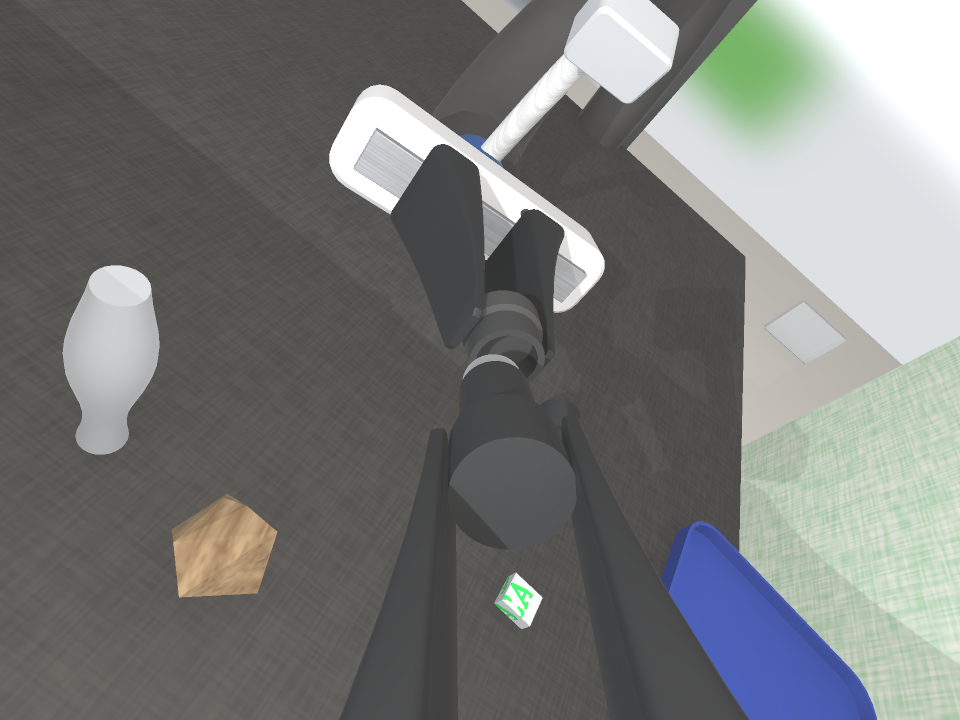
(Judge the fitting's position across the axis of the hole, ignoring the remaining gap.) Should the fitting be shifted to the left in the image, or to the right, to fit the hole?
It should be shifted to the right.
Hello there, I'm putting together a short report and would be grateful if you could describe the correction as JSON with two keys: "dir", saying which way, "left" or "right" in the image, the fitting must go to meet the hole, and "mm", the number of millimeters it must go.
{"dir": "right", "mm": 6}
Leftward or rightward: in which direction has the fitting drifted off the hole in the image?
Leftward
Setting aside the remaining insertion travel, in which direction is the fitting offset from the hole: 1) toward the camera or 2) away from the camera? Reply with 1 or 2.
1
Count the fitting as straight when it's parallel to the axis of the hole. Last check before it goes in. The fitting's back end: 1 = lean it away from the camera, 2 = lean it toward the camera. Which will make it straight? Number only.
1
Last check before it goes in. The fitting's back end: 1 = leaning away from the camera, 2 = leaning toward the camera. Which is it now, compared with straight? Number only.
2
